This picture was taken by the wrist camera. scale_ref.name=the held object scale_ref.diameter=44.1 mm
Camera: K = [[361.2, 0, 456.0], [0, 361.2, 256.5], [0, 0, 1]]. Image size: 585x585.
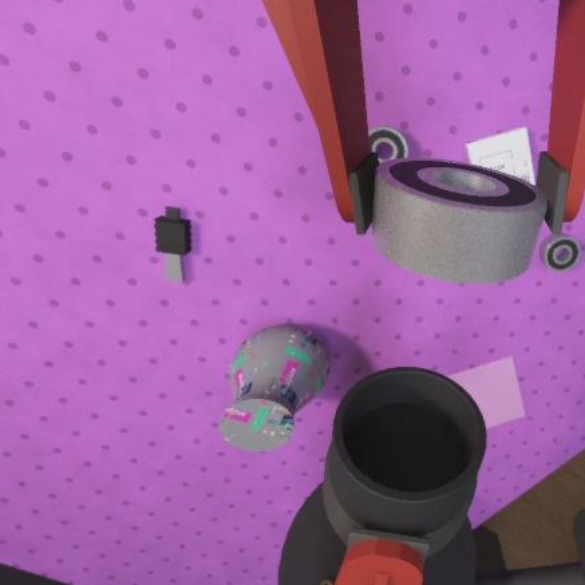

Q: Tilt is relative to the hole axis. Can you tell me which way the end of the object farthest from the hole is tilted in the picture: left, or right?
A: Left
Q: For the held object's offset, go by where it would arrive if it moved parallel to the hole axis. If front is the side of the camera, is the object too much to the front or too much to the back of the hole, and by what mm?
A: Too much to the back, 7.0 mm.
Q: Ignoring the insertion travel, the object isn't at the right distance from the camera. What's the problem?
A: It's too far from the camera.
